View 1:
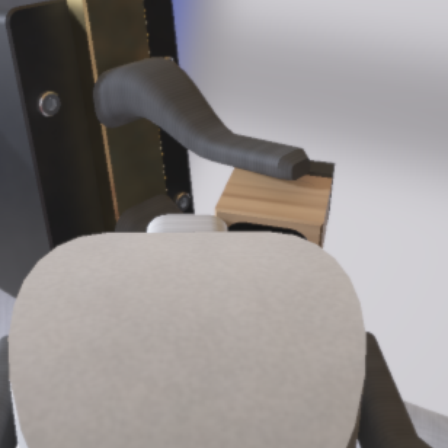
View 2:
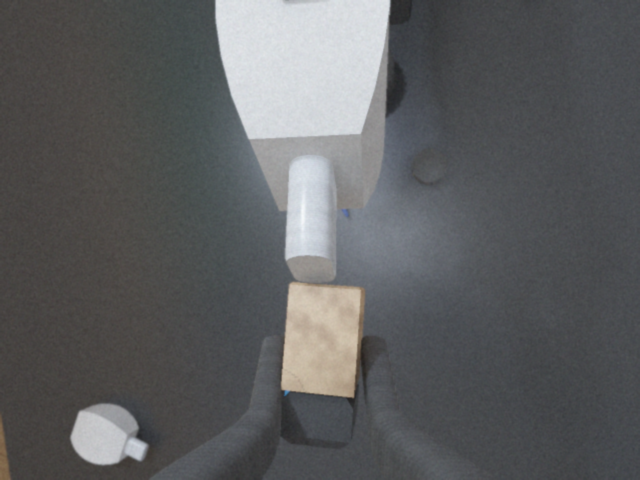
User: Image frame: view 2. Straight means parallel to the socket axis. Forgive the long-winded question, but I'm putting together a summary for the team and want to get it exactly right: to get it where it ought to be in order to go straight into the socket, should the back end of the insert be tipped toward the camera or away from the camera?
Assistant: Toward
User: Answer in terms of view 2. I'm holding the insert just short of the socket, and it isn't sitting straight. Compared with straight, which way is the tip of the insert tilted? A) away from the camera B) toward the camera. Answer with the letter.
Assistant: B
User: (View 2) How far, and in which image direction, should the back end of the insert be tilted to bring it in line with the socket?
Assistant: 3° to the right
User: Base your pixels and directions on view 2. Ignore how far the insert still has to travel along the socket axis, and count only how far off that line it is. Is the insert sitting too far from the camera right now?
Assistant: No
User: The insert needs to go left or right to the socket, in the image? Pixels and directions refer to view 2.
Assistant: Right
